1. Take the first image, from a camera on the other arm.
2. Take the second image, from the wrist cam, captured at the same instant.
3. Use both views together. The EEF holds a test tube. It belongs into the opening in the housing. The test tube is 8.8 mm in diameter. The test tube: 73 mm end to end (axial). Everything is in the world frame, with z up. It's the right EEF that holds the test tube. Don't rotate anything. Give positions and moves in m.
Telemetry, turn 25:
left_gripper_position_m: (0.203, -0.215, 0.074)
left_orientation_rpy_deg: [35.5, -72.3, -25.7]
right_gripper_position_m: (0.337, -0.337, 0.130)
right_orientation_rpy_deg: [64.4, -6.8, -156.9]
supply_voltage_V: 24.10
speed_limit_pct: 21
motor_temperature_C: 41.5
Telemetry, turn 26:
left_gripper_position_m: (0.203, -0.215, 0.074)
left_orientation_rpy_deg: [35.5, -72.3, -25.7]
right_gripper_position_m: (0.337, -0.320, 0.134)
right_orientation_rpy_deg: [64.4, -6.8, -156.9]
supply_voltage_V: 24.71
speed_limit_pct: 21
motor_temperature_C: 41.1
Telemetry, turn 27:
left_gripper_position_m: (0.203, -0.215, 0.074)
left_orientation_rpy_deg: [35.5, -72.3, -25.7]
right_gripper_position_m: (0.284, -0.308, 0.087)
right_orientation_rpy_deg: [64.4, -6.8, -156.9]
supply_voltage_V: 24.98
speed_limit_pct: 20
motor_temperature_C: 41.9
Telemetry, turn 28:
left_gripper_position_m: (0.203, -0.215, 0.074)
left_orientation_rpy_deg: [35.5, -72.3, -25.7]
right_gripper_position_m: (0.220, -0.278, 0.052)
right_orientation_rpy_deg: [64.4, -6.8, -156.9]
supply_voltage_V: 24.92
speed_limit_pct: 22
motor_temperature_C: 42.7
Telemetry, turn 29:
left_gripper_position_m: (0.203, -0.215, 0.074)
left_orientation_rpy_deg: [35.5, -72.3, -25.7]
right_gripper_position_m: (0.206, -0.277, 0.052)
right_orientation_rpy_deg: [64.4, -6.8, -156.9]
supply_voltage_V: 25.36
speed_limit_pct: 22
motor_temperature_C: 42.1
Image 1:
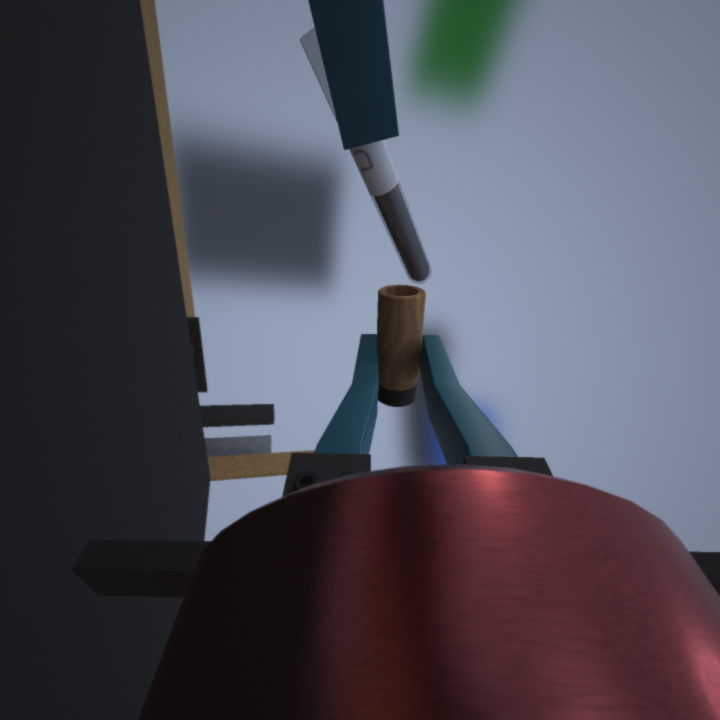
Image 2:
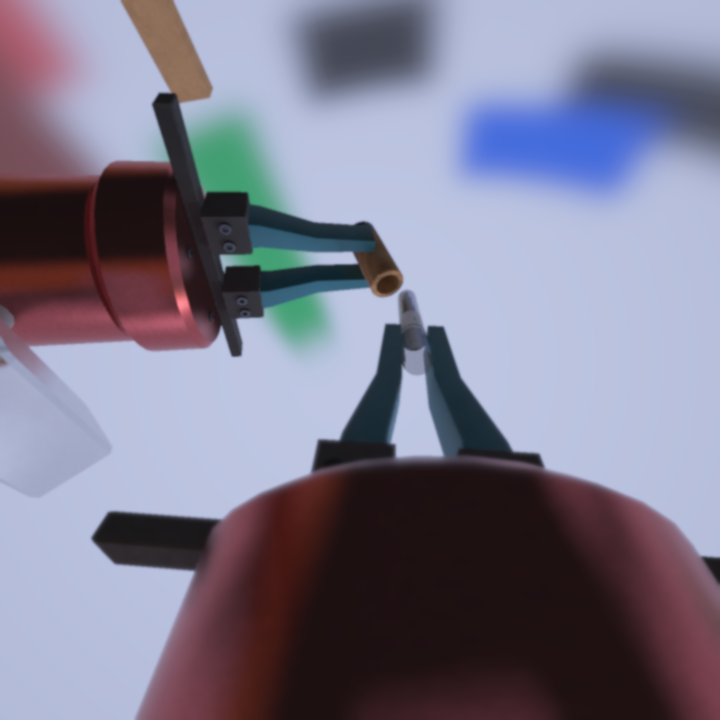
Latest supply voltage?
25.36 V
